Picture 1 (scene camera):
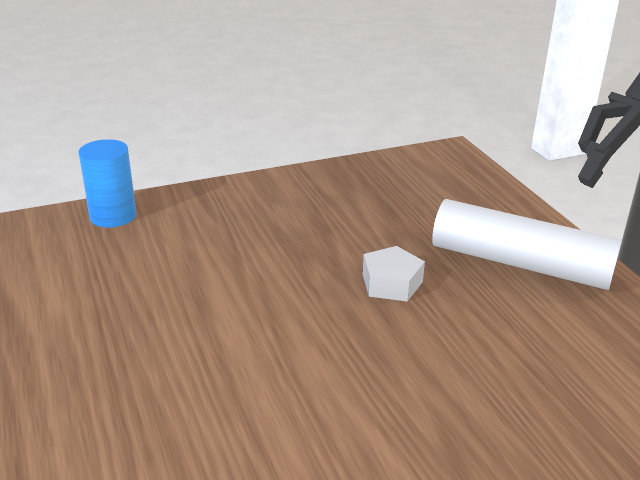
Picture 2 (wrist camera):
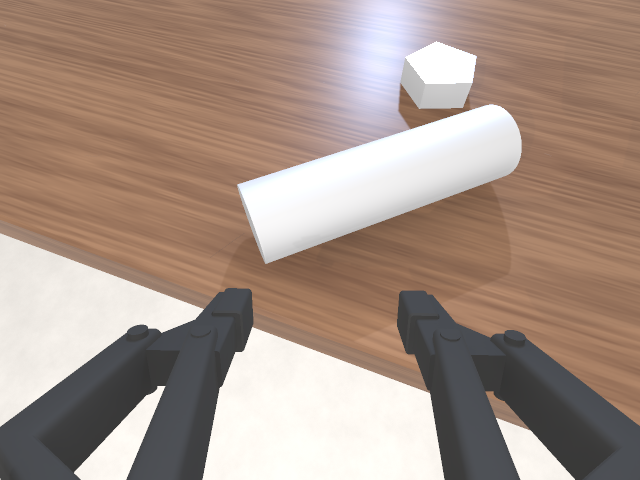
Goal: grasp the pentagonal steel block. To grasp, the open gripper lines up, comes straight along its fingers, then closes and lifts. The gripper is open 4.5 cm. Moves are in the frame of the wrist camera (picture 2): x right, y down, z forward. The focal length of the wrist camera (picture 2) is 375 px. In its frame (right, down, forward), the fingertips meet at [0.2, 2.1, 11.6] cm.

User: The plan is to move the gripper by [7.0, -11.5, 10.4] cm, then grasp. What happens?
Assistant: It's held firmly, and lifts cleanly.

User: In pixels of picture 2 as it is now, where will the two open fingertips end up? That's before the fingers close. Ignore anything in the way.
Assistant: [403, 80] and [480, 81]

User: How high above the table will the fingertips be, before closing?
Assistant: 1.1 cm

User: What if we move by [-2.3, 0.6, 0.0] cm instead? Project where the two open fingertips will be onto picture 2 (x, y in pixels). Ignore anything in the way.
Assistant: [179, 324] and [323, 326]
